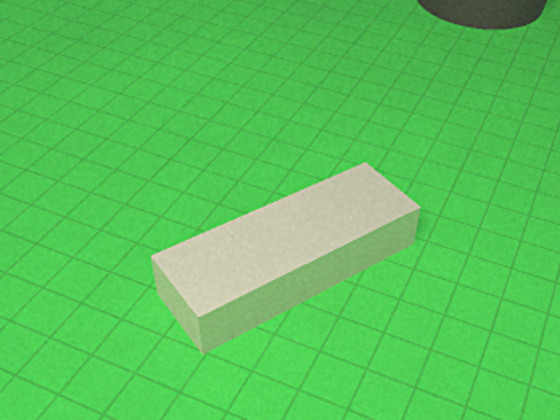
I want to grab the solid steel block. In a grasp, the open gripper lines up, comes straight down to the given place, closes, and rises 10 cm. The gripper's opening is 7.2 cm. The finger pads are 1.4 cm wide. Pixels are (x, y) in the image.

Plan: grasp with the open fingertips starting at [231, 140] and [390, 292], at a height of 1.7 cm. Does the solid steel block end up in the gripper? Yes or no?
No
